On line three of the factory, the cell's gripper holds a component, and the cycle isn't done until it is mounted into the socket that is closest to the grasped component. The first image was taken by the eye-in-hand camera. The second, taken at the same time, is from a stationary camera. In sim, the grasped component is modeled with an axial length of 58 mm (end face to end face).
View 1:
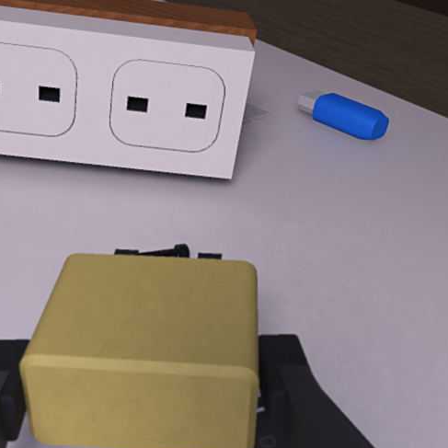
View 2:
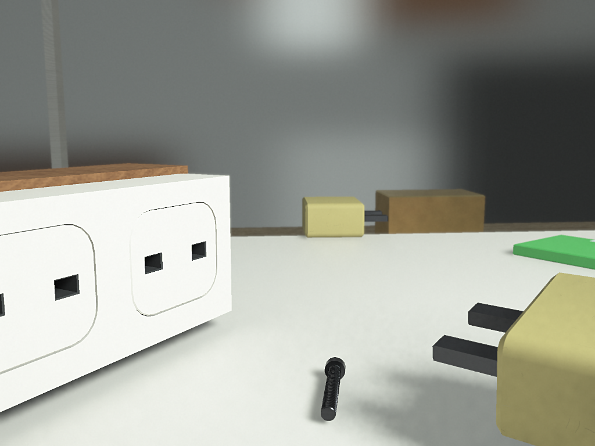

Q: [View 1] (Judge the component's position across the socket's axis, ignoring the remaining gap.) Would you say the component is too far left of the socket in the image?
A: Yes
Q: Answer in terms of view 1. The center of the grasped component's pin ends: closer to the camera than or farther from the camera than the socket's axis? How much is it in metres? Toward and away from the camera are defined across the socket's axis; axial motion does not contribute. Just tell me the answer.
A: 0.0090 m farther
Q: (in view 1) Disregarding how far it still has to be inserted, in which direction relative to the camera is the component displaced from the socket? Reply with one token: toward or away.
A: away
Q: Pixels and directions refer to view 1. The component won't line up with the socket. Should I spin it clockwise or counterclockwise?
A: Spin it 8° clockwise.
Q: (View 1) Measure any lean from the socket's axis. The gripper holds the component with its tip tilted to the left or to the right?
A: The tip is tilted to the right.
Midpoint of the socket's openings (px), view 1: (166, 107)
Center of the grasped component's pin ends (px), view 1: (168, 256)
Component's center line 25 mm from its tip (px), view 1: (157, 312)
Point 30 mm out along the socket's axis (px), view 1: (168, 138)
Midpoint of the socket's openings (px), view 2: (177, 256)
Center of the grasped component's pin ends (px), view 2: (455, 329)
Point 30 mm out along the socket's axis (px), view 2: (253, 267)
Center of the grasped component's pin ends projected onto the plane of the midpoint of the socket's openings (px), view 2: (179, 283)
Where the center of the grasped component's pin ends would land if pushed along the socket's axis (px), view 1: (164, 130)
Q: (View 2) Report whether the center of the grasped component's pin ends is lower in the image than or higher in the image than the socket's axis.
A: Lower
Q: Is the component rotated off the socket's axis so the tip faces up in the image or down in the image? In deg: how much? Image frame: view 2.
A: 3 deg up
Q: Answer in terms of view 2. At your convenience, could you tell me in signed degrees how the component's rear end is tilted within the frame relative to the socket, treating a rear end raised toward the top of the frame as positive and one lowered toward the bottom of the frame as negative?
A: -3°
